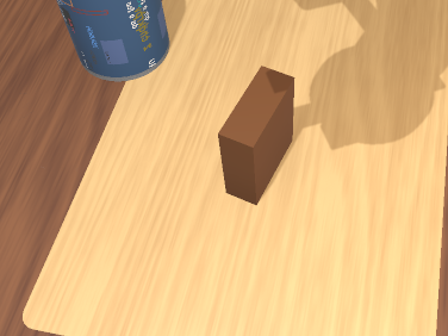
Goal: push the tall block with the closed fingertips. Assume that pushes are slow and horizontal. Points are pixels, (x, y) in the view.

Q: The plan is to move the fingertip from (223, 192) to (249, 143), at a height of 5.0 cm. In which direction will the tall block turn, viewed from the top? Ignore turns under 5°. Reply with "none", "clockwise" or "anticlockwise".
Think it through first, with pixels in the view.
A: In the view, it goes mostly up.
The center of mass is at (259, 137). Projected to the push's height, it's at (258, 125).
The push's line passes through the center of mass.
Pushing up, through the center of mass, slides it with almost no turn.
Answer: none
